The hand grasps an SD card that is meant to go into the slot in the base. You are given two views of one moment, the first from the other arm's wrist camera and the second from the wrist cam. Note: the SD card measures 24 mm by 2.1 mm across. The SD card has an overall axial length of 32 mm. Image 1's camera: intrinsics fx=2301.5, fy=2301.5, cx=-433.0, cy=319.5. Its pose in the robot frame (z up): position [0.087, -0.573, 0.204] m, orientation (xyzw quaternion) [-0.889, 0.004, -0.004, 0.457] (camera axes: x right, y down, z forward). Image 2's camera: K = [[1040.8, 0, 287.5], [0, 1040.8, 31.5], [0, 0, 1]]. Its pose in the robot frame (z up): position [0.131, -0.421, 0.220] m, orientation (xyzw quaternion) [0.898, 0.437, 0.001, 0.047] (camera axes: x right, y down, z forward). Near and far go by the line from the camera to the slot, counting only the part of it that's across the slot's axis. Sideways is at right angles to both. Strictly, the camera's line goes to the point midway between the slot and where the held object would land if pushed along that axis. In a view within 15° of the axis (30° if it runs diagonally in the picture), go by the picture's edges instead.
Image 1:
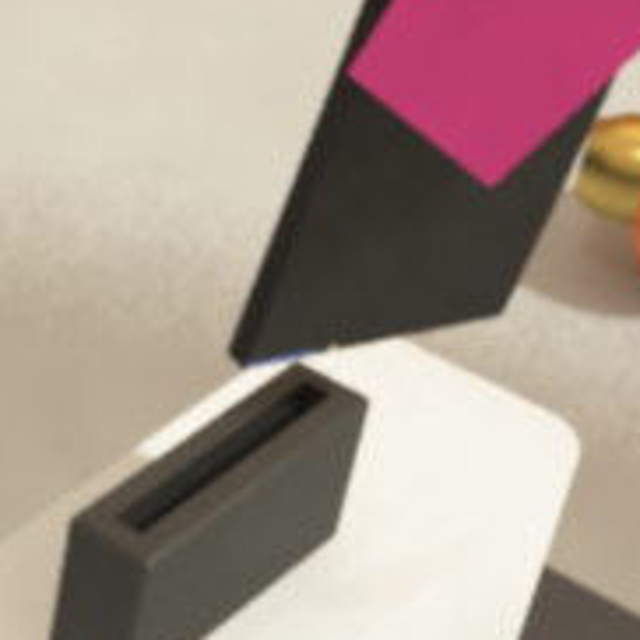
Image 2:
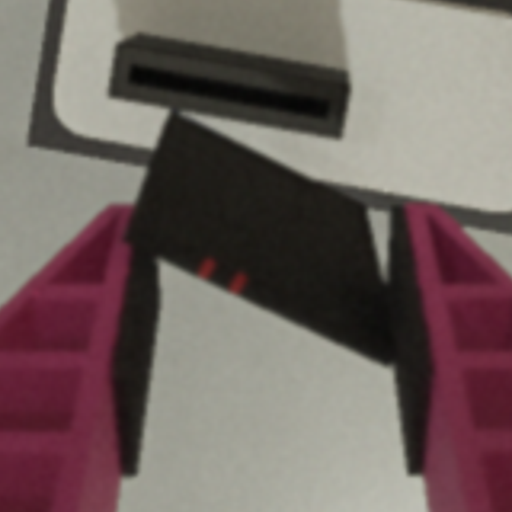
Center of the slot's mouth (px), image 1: [226, 454]
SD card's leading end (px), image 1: [366, 335]
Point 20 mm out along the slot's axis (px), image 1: [275, 227]
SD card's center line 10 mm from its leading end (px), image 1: [416, 221]
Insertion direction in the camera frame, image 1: [0.00, 0.81, 0.58]
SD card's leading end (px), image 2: [265, 164]
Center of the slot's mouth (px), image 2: [228, 91]
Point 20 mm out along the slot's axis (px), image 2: [209, 120]
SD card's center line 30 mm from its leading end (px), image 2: [262, 285]
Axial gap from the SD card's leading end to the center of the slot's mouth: 10.8 mm
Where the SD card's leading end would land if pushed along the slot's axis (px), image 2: [271, 145]
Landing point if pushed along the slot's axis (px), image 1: [336, 453]

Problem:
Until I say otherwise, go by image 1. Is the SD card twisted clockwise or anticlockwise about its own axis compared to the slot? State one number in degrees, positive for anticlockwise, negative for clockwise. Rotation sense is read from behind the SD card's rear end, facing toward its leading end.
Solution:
-17.7

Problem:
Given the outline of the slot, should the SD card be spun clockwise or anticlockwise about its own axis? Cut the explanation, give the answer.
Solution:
Anticlockwise

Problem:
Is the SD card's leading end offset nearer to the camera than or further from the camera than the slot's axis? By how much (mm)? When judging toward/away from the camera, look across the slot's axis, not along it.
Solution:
Further, 3.1 mm

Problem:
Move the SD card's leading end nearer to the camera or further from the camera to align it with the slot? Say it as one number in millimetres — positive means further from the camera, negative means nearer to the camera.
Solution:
-3.1

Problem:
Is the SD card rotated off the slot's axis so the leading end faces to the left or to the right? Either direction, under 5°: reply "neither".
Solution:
Left

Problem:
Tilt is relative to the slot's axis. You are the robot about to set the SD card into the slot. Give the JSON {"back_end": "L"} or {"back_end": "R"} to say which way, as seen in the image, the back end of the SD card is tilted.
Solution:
{"back_end": "R"}

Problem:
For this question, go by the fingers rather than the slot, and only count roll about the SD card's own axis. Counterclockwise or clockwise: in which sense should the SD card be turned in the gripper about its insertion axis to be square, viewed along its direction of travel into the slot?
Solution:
Counterclockwise

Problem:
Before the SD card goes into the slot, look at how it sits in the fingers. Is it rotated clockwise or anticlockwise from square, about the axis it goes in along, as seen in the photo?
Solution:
It's rotated clockwise from square.

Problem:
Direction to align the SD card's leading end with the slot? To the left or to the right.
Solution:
Left

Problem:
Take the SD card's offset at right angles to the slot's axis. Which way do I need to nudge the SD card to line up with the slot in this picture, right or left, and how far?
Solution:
Left, 7.6 mm

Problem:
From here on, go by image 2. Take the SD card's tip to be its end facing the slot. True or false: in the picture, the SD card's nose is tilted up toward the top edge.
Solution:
True

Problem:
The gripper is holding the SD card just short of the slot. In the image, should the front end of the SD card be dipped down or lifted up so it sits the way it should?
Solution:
down
